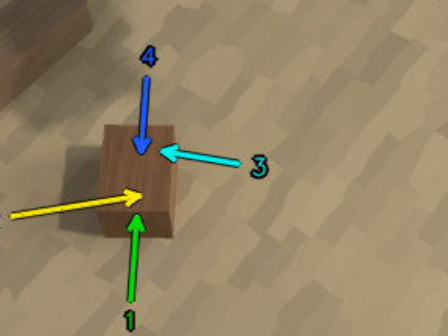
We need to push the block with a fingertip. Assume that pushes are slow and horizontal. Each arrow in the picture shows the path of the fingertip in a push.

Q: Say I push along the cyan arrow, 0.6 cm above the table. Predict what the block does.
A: It slides, and turns counterclockwise by about 30° (seen from above).
